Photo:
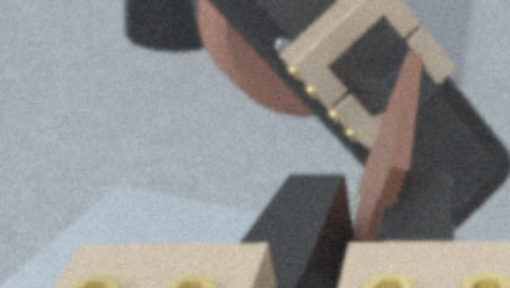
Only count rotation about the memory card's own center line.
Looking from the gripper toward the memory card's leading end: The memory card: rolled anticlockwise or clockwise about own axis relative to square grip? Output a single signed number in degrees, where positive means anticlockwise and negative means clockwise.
-23
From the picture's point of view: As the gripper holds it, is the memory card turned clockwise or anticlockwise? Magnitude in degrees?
23° clockwise
